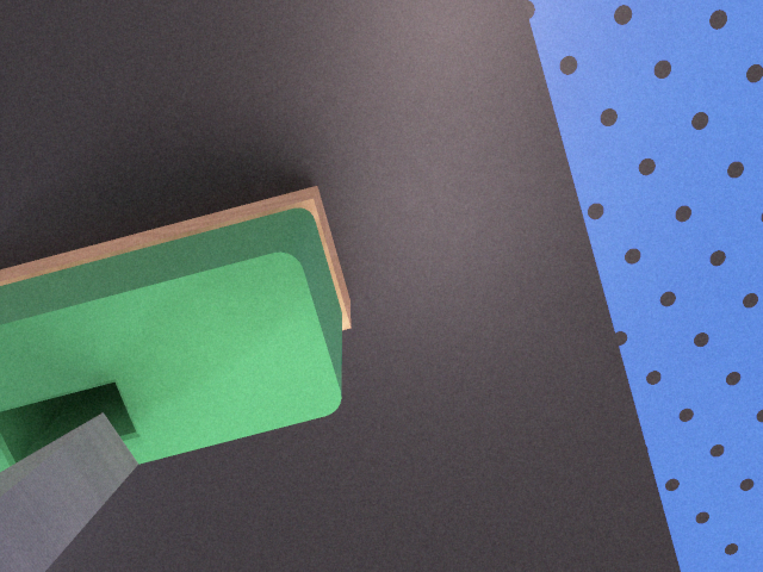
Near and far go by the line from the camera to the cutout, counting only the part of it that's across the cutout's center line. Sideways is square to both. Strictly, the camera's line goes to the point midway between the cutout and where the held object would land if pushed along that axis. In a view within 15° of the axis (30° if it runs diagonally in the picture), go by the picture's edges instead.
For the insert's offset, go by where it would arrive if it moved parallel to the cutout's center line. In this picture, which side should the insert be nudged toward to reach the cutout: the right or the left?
It should be nudged toward the left.
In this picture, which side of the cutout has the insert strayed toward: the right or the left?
It has strayed toward the right.
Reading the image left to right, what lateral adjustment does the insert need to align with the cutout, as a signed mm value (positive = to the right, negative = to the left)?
-5.2 mm
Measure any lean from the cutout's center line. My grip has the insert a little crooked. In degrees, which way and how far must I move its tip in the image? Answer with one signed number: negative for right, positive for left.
7°
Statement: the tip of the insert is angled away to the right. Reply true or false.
true
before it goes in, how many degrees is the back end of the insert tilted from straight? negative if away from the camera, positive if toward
+3°
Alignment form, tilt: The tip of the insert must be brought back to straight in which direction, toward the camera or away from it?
The tip must be brought back 3° toward the camera.
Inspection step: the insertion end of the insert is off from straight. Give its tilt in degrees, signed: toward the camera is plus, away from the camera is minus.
-3°
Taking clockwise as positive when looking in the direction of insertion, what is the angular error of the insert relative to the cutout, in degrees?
-16°
